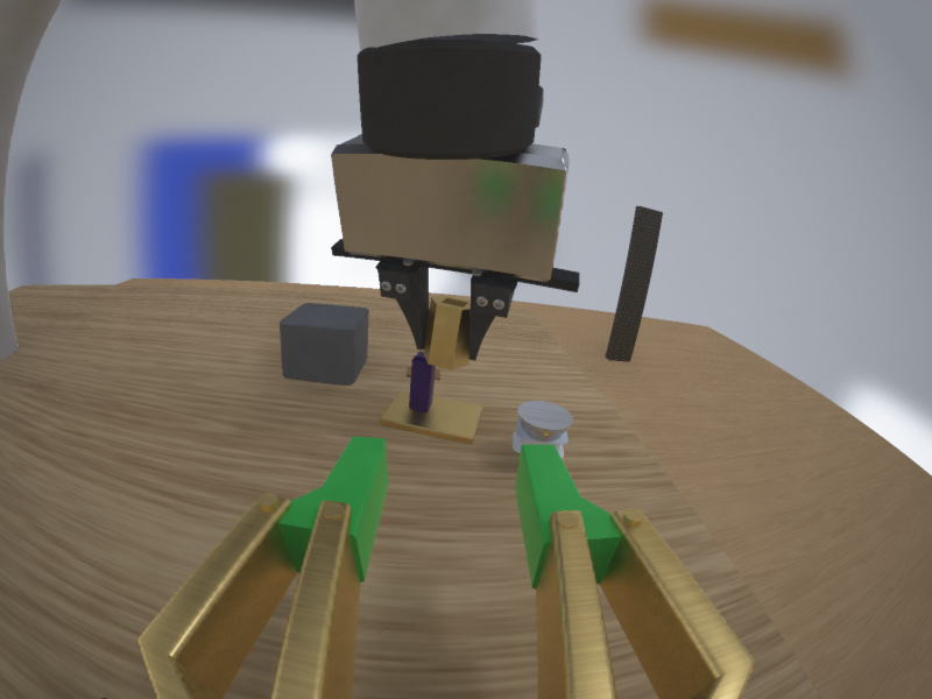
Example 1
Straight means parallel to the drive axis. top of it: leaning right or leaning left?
right
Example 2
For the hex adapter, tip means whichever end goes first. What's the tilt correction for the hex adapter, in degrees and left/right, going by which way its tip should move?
3° right
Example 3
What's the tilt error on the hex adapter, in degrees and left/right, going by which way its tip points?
3° left
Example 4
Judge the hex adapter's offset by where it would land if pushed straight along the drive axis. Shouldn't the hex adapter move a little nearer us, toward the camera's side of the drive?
No
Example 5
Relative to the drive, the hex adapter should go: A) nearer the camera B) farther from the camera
B
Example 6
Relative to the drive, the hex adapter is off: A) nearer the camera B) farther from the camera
A
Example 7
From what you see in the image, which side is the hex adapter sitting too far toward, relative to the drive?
The right
